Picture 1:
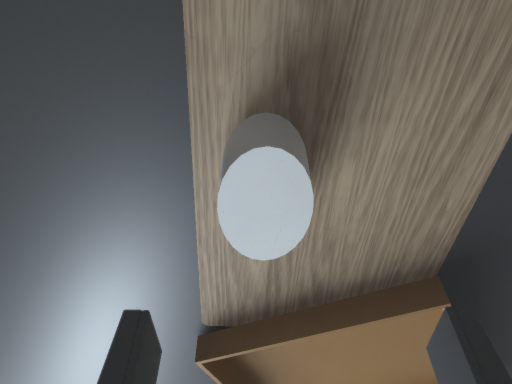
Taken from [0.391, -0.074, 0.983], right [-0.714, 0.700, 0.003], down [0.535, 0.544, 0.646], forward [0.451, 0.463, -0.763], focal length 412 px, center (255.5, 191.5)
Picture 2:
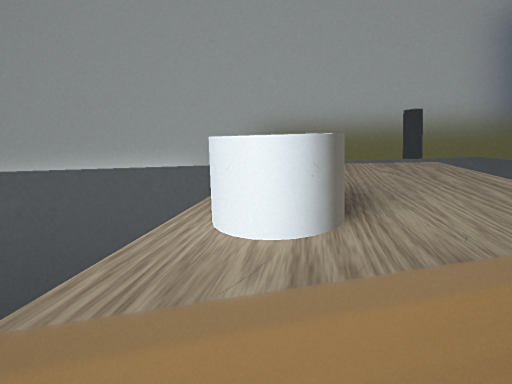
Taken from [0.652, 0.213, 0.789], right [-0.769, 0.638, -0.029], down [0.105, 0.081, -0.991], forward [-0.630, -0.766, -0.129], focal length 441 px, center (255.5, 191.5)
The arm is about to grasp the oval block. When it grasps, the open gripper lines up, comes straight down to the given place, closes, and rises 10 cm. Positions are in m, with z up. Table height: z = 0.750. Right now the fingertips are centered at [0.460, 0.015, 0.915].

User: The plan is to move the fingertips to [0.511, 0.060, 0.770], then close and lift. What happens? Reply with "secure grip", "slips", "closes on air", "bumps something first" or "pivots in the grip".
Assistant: secure grip

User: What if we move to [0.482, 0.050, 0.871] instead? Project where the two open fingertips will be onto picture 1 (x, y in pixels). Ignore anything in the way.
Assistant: [209, 292] and [398, 290]

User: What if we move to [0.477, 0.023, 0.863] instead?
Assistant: [170, 245] and [368, 242]

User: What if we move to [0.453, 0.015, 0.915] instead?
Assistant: [171, 321] and [457, 317]
